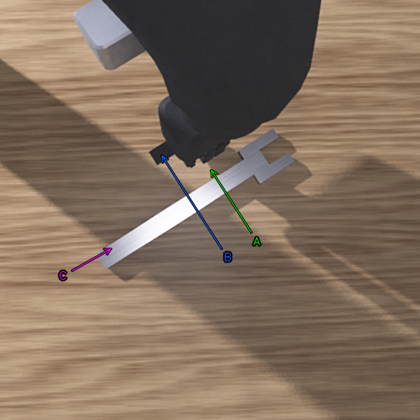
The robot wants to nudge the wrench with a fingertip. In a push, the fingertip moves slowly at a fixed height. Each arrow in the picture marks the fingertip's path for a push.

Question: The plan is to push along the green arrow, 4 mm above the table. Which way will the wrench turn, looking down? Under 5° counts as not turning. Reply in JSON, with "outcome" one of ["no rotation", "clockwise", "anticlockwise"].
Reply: {"outcome": "anticlockwise"}
